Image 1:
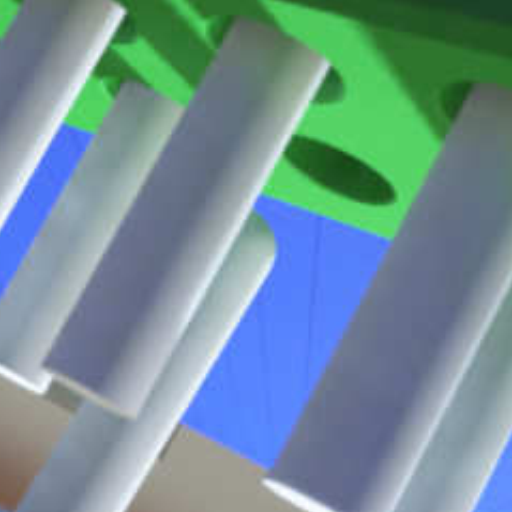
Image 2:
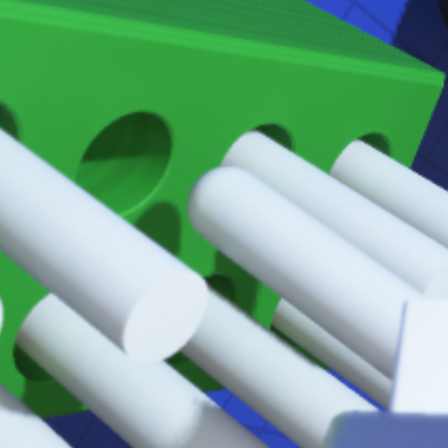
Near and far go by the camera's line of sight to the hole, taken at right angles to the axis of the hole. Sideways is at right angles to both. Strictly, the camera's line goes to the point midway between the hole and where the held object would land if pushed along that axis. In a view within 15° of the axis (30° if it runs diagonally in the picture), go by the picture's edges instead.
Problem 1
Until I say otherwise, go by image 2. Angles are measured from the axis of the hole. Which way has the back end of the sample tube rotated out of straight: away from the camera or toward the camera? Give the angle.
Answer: Away from the camera, 3°
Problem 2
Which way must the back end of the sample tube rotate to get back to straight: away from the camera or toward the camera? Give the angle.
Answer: Toward the camera, 3°
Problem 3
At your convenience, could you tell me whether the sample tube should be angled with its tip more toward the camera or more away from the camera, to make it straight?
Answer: Away
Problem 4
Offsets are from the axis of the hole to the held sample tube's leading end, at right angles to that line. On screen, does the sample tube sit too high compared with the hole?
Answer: Yes
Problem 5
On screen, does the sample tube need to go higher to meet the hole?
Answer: No
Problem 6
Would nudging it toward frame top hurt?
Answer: Yes
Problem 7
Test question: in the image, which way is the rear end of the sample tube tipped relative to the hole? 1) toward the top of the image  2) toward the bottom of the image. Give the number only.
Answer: 2
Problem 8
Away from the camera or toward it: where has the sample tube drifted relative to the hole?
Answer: Away from it
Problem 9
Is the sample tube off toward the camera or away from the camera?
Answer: away from the camera
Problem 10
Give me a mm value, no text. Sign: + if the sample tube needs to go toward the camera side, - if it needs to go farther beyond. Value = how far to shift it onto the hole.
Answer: 5
